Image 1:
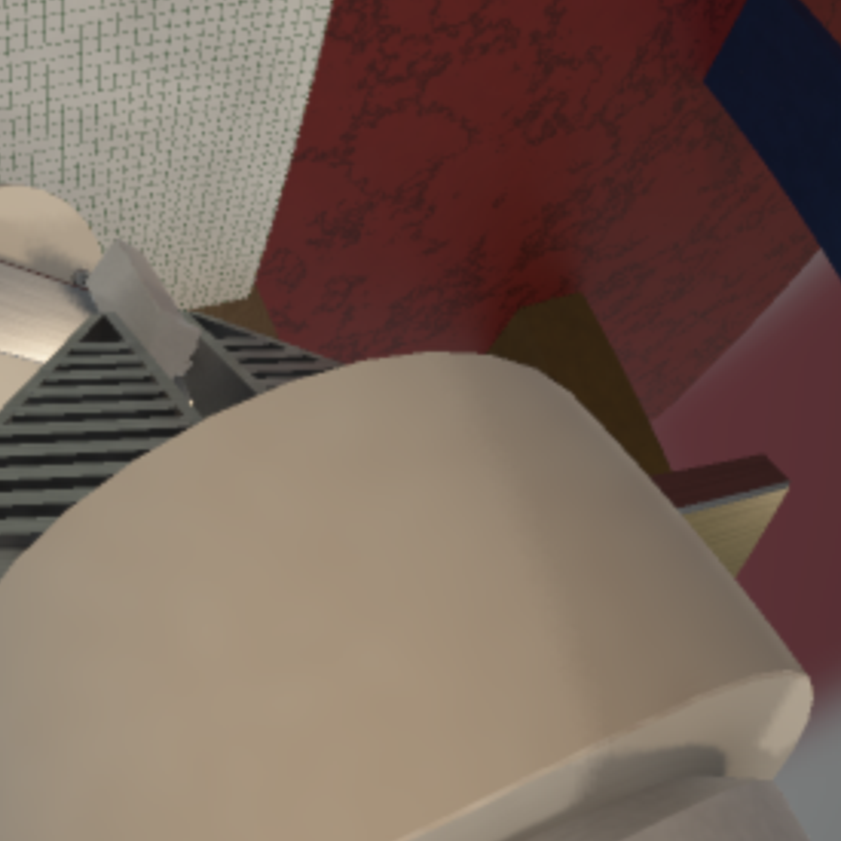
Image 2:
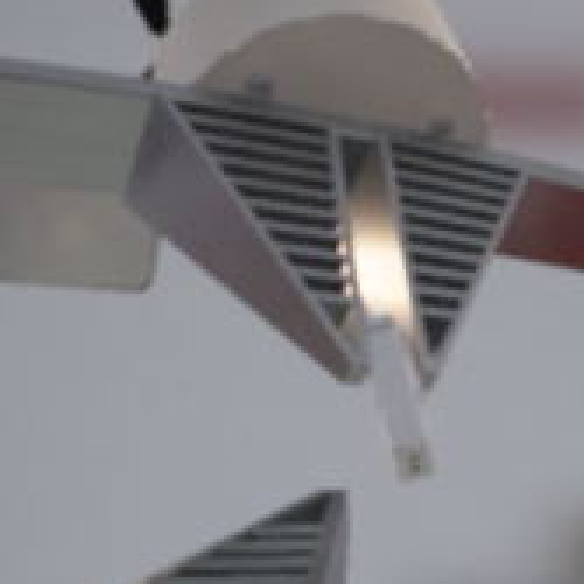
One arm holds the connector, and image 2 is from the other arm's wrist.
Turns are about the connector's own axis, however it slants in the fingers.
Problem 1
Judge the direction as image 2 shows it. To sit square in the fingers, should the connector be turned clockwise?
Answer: yes
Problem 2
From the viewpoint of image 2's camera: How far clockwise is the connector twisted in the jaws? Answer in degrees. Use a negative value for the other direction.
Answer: -29
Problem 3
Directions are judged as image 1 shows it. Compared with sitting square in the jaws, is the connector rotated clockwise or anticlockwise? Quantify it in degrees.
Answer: 29 degrees clockwise
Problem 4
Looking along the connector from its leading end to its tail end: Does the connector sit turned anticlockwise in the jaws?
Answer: yes
